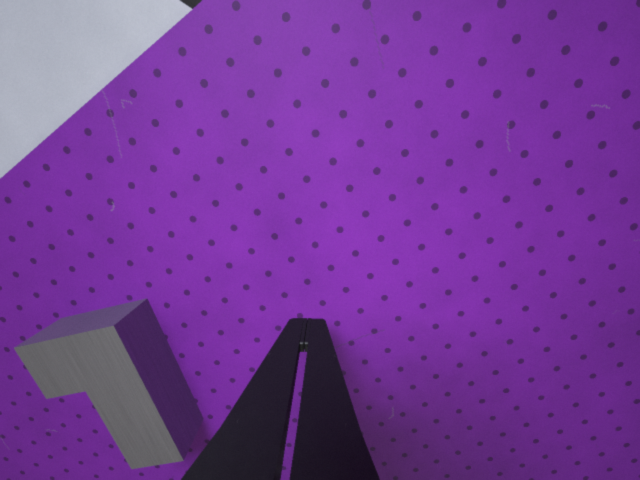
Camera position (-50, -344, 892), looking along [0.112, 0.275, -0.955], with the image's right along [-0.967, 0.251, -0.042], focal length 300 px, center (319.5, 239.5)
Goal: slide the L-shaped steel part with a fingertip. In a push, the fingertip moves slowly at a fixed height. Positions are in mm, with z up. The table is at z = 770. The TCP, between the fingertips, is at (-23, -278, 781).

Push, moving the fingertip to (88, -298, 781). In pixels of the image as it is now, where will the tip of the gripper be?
(58, 332)

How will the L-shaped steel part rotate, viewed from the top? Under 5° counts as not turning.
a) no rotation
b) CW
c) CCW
c
